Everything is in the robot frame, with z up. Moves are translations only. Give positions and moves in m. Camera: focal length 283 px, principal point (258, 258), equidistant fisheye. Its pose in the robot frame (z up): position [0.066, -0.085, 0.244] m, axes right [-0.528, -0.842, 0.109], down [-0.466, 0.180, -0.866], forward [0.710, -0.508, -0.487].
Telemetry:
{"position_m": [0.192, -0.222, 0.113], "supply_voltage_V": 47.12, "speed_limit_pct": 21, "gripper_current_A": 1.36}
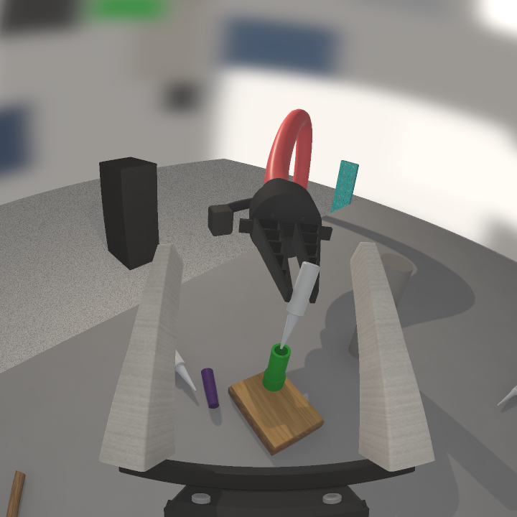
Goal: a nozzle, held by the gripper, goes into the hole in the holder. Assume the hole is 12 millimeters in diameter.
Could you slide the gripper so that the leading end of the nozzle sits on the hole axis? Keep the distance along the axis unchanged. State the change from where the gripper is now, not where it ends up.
[0.000, -0.001, 0.000]
